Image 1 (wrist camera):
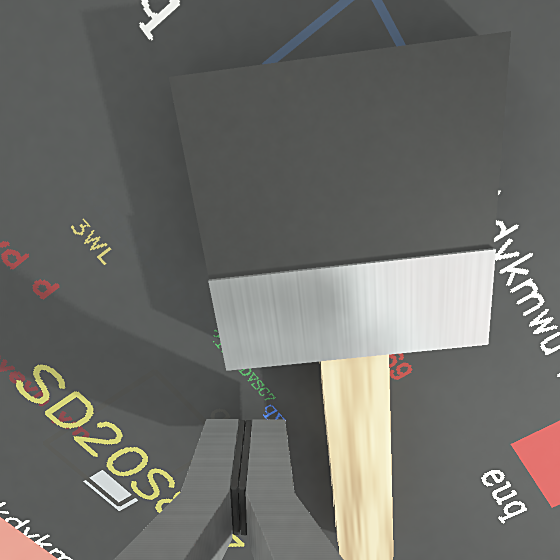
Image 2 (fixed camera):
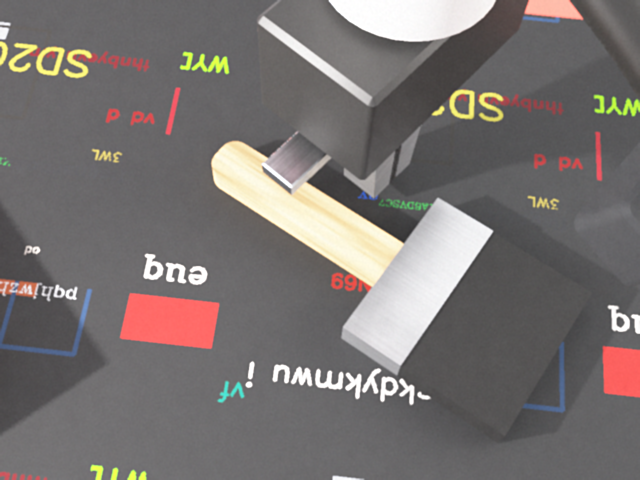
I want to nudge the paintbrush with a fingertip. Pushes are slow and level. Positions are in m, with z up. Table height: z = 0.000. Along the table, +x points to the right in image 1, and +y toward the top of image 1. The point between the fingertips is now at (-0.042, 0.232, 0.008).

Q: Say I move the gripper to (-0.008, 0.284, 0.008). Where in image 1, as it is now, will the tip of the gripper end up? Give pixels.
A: (372, 283)

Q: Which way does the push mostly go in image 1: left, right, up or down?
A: up

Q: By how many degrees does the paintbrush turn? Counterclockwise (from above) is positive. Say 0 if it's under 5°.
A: 0

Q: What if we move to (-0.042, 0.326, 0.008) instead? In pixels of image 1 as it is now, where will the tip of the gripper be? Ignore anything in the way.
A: (233, 104)
